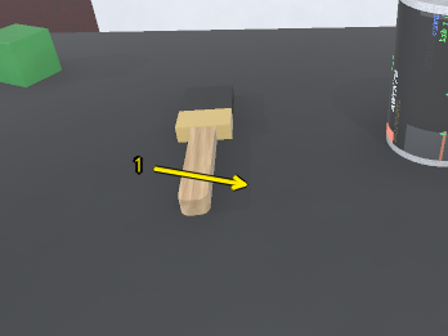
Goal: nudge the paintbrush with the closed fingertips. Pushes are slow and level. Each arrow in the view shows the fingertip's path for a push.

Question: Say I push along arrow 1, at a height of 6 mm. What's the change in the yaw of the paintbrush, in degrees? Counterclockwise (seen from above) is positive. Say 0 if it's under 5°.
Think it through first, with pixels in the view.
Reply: The push goes from (155, 168) to (244, 184).
In the view, it goes mostly right.
The center of mass is at (204, 130).
The push's line passes below the center of mass.
Pushing right, below the center of mass, turns it counterclockwise.
Answer: 31
